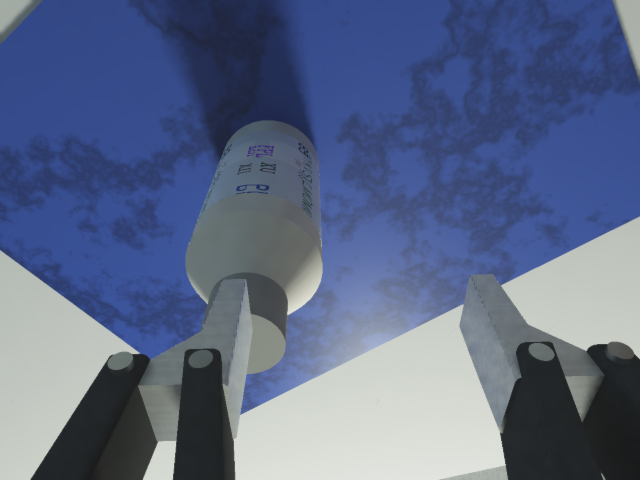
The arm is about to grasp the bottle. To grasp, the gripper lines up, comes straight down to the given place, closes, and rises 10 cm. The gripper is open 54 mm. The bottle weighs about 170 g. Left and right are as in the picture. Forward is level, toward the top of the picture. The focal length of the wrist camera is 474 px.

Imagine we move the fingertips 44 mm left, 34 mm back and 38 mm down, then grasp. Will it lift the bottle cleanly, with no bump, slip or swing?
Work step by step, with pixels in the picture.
Open fingertips: (144, 307) and (295, 304)
Their height above the table: 115 mm
Way in: clear.
The fingers overlap it by 19 mm from their tips.
Width at the pads: 29 mm
Once gripped, the pads press on it head-on.
Weight: about 170 g
Center of mass: (262, 219), 1 mm horizontally from the middle of where it's gripped
The pads can hold that.
Answer: Yes
